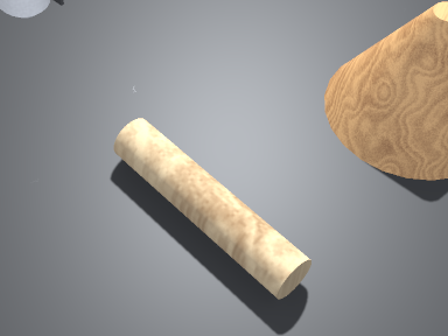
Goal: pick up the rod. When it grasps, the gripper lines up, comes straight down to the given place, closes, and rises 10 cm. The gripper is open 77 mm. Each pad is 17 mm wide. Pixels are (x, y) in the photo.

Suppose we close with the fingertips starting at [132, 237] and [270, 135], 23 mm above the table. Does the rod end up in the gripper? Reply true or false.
false
